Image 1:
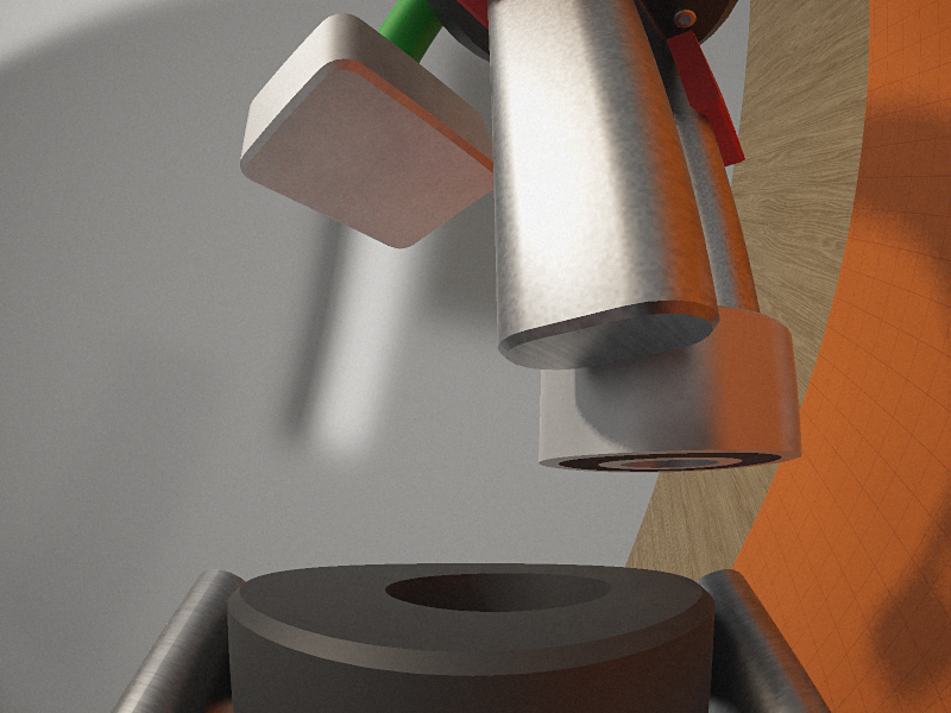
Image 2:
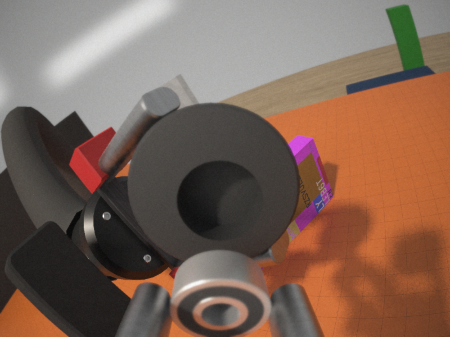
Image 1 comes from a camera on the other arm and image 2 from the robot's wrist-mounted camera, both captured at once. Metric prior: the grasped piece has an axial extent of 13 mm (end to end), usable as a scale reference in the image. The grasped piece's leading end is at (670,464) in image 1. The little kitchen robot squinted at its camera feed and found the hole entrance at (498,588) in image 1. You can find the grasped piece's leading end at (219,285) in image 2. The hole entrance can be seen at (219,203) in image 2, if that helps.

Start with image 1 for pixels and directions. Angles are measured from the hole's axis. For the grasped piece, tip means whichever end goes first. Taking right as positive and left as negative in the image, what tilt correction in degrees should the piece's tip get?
3°

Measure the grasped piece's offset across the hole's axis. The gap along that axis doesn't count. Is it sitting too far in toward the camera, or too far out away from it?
Too far in toward the camera

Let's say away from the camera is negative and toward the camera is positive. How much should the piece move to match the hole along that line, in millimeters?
-10.5 mm

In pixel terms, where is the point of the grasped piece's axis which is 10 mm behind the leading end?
(668,375)

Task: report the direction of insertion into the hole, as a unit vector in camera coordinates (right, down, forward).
[0.00, 0.96, -0.29]

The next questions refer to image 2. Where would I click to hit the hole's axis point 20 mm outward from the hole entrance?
(219,231)

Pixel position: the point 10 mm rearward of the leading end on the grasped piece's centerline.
(220,308)

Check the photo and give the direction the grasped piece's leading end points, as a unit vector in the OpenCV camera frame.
[-0.03, -0.28, 0.96]

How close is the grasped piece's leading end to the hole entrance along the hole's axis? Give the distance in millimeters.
14.9 mm

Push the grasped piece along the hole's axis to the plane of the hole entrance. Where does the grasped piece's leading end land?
(219,259)

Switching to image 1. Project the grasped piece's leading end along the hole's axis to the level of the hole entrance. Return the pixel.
(673,598)
